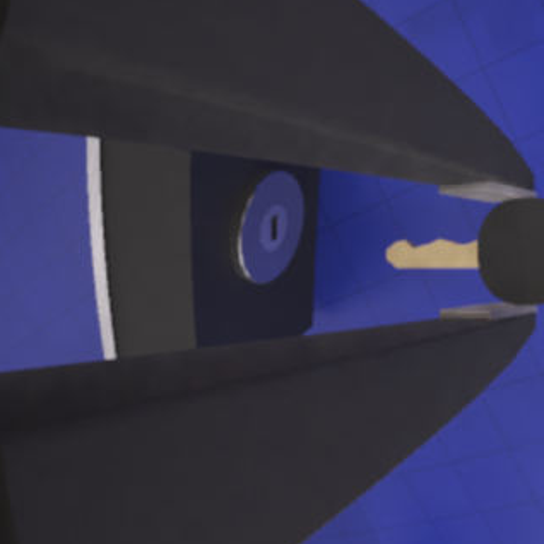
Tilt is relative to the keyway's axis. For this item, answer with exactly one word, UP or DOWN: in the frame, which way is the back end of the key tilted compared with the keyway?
UP
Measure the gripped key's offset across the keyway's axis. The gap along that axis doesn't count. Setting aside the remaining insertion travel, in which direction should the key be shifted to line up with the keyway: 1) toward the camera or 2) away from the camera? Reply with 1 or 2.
2
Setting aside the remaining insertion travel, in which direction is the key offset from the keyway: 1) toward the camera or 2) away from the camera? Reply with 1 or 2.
1
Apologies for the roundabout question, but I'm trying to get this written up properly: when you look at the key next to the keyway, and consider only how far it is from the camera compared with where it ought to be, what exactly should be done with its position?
Move it farther from the camera
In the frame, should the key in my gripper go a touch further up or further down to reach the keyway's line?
down
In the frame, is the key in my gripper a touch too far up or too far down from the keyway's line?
up
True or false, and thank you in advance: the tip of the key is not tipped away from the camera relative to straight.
False
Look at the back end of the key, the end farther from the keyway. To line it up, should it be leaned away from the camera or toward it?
Away
